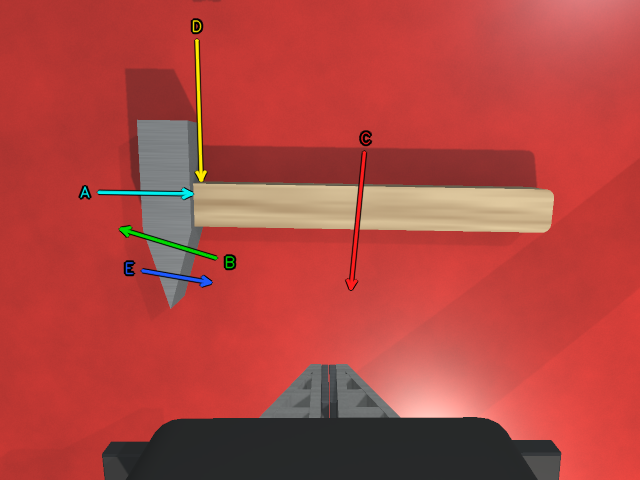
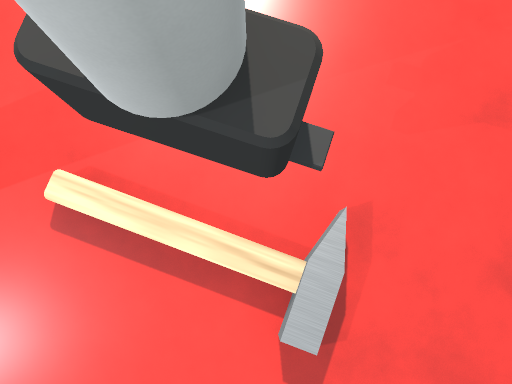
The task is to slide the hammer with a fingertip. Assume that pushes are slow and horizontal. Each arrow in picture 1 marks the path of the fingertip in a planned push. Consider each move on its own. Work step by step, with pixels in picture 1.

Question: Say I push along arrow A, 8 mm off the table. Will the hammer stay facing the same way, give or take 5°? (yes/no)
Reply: Center of mass: (195, 198)
Path: (99, 192) to (191, 193)
Looking along the push, its line passes 2 mm left of the center of mass.
That leaves almost no lever to turn it.
Answer: yes

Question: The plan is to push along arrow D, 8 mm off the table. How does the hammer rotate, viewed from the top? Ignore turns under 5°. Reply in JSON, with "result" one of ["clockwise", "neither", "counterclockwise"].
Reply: Center of mass: (195, 198)
Path: (196, 40) to (201, 179)
Looking along the push, its line passes 2 mm left of the center of mass.
That leaves almost no lever to turn it.
Answer: {"result": "neither"}
